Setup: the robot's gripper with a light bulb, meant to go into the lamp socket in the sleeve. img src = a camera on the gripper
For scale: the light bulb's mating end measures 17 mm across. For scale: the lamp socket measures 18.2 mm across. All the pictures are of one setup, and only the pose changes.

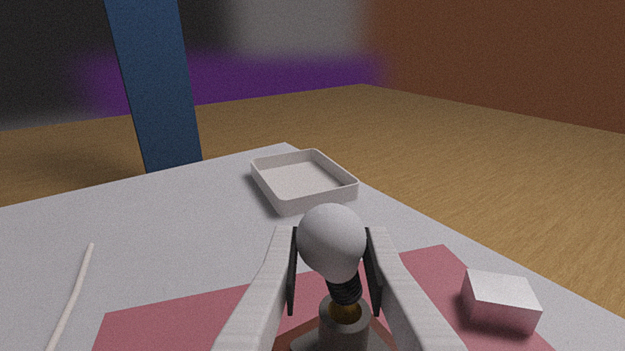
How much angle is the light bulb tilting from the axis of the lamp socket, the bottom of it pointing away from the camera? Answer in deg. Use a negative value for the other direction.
6
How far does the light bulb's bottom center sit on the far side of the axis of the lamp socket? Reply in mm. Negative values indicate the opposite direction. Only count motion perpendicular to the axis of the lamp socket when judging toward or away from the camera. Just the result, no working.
-2.0
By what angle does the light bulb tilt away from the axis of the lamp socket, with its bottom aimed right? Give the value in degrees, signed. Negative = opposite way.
14
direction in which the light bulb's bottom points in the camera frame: [0.25, 0.85, 0.47]

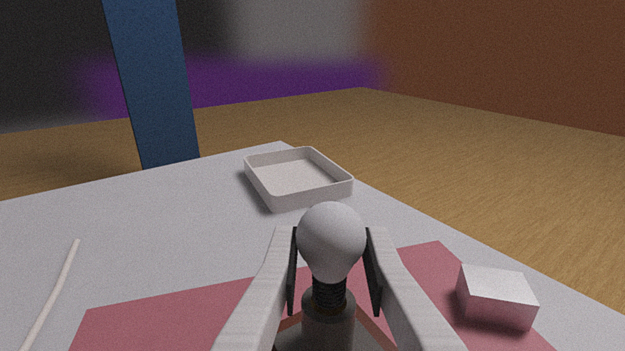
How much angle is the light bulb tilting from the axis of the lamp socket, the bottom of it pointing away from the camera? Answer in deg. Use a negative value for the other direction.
0
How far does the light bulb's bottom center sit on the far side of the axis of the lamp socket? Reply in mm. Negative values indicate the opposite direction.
0.0
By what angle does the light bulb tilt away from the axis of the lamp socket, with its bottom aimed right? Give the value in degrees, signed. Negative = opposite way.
0
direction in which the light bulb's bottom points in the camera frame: [0.00, 0.91, 0.42]

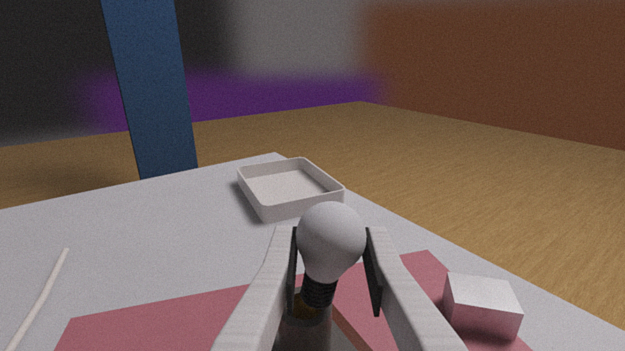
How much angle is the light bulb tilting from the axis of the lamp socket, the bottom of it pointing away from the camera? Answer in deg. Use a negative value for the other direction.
2
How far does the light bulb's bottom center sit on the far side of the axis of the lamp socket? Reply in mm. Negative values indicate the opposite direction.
-0.2
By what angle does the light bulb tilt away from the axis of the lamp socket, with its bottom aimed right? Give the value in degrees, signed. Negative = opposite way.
-10
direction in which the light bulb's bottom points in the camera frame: [-0.17, 0.90, 0.41]

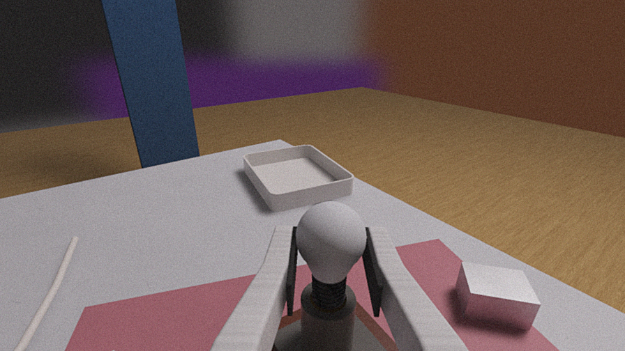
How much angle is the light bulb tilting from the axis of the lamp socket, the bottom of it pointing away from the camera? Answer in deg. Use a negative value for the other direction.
0
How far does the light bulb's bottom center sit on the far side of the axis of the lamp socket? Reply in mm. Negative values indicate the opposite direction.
0.4
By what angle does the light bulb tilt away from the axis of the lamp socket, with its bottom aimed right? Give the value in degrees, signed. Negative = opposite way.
0
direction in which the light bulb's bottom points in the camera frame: [-0.01, 0.91, 0.42]

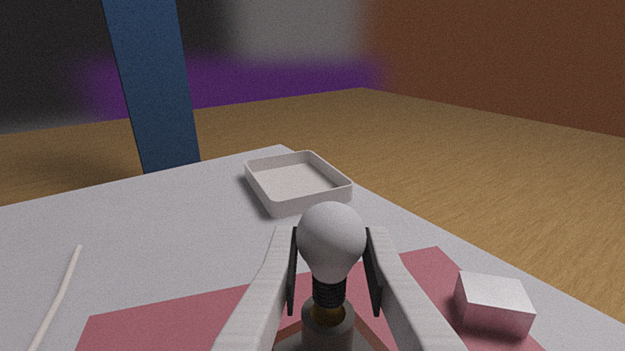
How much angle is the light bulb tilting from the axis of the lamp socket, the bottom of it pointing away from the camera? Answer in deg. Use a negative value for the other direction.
0
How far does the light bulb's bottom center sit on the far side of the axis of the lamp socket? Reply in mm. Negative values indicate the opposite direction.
0.0
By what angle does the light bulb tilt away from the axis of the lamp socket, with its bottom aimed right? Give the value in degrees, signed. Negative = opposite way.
0
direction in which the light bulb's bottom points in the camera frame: [0.00, 0.91, 0.42]

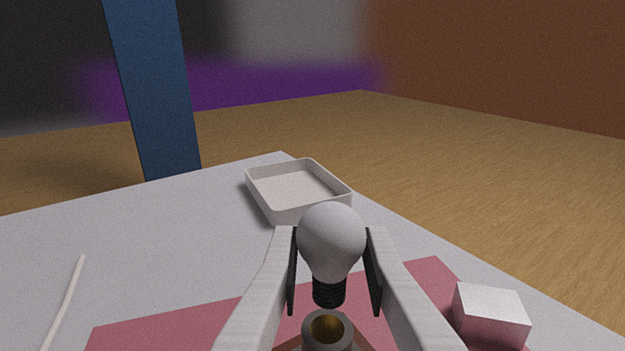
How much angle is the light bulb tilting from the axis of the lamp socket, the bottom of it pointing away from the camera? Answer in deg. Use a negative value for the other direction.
0
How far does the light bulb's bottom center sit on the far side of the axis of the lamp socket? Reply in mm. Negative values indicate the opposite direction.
0.2
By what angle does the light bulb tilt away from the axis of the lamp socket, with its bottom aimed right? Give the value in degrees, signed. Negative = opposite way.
0
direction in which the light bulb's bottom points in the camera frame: [0.00, 0.91, 0.42]

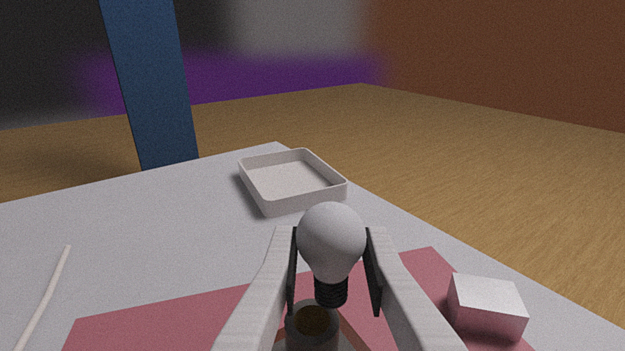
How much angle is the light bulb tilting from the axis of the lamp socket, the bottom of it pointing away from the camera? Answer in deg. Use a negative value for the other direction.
0
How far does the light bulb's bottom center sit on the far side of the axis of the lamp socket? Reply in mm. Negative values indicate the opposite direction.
6.0
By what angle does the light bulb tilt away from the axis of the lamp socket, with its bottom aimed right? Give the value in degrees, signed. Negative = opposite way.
2
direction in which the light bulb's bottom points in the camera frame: [0.03, 0.90, 0.43]

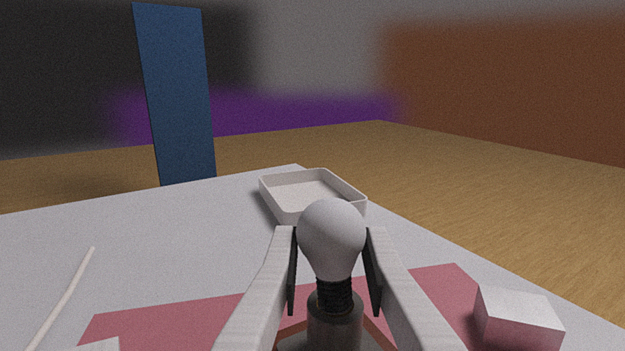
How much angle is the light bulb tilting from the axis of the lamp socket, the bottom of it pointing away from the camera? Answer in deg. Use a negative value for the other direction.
-7
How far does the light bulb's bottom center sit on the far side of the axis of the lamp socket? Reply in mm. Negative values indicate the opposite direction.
-2.7
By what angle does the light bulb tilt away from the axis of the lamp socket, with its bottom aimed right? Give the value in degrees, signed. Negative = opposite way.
5
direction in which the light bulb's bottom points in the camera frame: [0.07, 0.98, 0.20]
